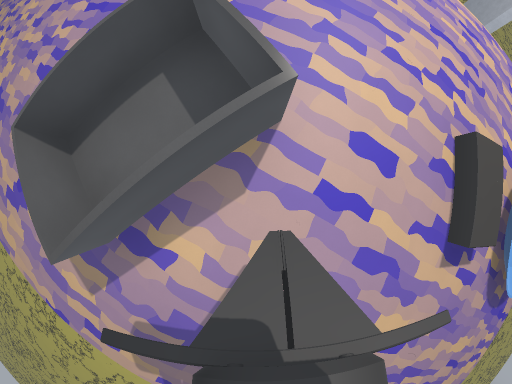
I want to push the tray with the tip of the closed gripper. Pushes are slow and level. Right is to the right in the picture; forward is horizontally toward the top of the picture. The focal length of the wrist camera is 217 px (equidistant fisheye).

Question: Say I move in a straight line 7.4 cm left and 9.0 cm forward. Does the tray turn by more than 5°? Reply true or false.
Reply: true
